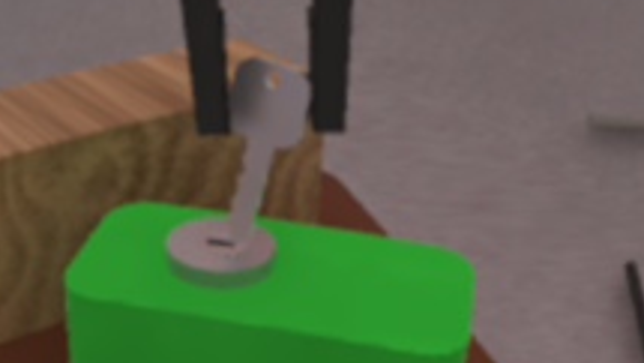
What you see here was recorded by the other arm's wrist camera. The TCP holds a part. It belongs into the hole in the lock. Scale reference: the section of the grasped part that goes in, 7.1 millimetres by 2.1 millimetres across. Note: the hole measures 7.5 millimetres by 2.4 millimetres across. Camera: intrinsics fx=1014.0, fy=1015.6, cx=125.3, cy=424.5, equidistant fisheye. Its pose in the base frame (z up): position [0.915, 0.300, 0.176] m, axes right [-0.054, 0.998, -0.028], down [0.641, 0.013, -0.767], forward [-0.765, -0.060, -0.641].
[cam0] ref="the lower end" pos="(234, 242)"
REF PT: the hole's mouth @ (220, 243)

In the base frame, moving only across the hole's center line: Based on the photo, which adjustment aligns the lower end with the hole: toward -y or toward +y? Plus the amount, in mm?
-y, 3 mm
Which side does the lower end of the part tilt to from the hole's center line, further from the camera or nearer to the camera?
Nearer
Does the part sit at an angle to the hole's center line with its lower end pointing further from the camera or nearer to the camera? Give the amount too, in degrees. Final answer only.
Nearer, 6°
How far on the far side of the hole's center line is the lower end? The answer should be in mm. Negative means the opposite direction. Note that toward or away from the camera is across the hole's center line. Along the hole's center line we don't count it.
-3
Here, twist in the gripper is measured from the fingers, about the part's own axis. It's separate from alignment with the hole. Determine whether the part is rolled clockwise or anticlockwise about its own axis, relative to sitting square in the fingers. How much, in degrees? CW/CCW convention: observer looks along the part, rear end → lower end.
Can't tell exactly from this view: probably between 65° clockwise and 15° clockwise. A closer look or another angle would help.
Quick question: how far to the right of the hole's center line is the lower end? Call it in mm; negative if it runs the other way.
4
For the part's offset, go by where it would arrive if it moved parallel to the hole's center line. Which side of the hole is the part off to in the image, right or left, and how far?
Right, 4 mm
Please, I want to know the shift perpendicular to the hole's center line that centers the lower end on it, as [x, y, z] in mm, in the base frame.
[-3.5, -3.4, 0.0]
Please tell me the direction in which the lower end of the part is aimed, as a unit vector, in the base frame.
[0.09, -0.20, -0.98]
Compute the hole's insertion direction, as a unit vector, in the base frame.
[0.00, 0.00, -1.00]
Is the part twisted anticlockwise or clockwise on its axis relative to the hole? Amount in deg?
Hard to tell from this view: probably between 50° clockwise and 0°. A closer look or another angle would help.
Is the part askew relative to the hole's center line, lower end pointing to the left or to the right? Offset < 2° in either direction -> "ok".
Left
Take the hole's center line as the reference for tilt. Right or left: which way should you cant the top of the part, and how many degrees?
Left, 11 degrees
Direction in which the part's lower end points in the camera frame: [-0.17, 0.81, 0.57]
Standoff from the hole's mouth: 2 mm
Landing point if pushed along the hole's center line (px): (234, 250)
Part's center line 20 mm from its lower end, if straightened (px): (237, 171)
